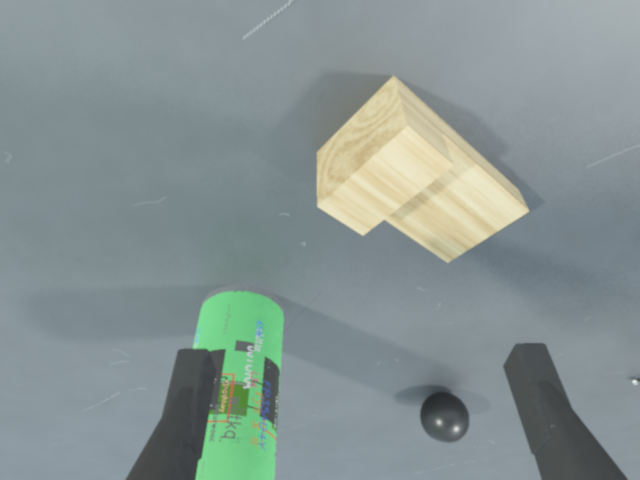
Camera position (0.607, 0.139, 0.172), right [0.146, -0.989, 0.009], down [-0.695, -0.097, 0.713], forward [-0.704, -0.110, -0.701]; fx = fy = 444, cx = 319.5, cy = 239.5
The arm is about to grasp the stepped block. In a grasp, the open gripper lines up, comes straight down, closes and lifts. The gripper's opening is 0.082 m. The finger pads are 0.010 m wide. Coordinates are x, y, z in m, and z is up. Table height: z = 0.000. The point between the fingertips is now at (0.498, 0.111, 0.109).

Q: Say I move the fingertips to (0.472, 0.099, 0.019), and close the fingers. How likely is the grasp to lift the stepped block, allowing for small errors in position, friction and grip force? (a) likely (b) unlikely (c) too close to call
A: b

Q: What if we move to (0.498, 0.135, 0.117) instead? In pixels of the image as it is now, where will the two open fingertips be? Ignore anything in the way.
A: (117, 381) and (432, 376)
